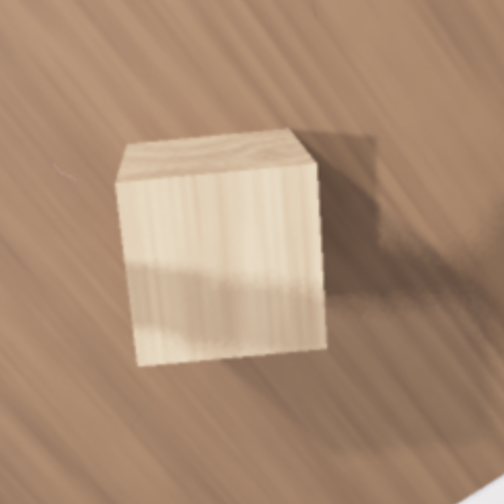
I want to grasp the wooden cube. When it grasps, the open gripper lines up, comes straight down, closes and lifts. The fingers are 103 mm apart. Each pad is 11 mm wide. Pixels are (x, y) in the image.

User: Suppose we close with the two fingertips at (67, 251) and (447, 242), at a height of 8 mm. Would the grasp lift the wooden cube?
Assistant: Yes
